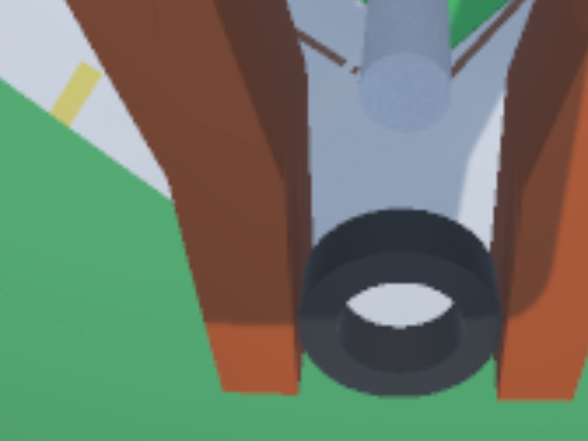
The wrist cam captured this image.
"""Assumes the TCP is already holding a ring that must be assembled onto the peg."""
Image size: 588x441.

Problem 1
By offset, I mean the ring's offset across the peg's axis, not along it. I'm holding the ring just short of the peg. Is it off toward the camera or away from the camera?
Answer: It's off away from the camera.

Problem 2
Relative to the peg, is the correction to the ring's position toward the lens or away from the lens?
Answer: Toward the lens

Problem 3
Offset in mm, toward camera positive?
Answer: -1.8 mm
